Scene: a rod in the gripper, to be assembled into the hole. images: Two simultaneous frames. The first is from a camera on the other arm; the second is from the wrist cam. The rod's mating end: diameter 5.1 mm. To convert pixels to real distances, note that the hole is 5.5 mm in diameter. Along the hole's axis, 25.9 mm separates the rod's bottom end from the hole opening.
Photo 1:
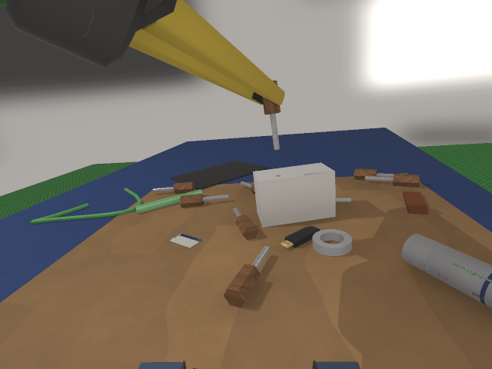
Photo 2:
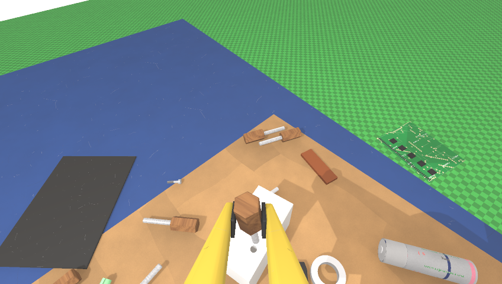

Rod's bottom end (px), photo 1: (277, 149)
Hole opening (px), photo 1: (278, 175)
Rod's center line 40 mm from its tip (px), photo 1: (271, 104)
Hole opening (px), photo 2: (253, 249)
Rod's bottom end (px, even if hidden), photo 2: (255, 240)
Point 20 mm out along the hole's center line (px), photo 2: (252, 240)
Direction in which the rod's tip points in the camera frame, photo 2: [0.10, 0.64, 0.76]
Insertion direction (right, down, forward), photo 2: [0.04, 0.65, 0.75]
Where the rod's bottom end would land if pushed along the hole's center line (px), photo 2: (256, 251)
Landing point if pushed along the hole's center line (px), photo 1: (279, 176)
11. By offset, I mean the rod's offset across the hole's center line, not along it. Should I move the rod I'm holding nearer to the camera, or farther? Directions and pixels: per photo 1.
I should move it farther.
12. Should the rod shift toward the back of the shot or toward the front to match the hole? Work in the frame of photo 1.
Toward the back
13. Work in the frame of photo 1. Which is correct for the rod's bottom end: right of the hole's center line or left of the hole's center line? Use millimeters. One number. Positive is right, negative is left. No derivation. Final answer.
+0.4
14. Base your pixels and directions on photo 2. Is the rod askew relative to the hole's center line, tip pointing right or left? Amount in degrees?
Right, 4 degrees
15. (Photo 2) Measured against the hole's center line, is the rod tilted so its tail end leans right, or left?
Left
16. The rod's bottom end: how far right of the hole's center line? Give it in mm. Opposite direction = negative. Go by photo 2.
+2.3
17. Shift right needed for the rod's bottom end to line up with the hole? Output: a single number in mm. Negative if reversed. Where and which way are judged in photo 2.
-2.3
